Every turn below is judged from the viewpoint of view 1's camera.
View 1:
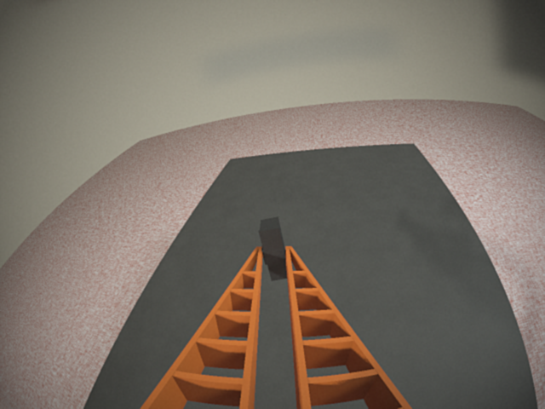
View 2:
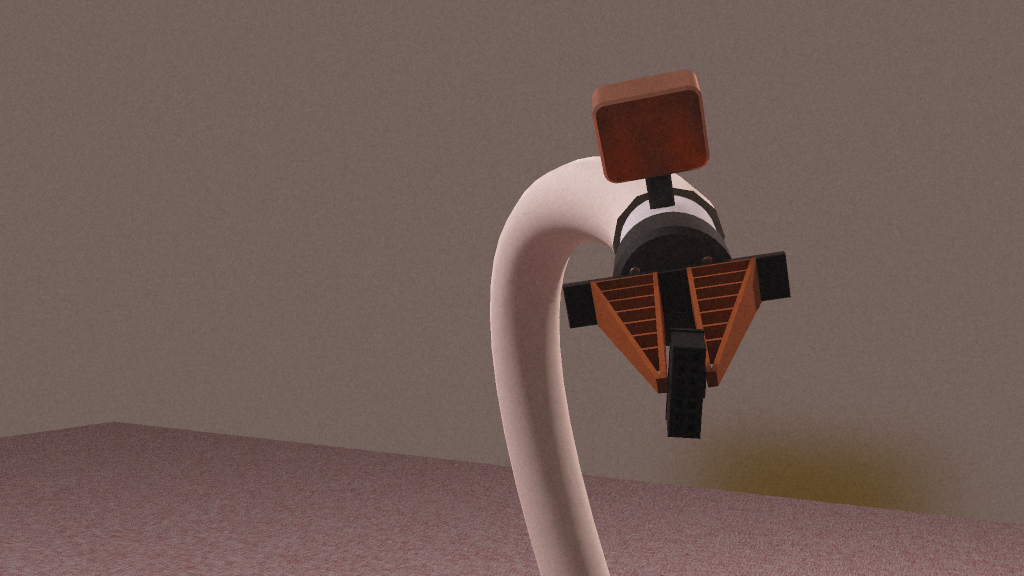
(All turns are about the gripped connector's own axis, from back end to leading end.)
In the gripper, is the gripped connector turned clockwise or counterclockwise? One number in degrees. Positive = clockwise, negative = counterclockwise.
-11
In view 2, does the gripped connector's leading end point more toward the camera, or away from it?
toward
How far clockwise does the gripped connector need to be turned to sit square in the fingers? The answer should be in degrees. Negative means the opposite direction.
11
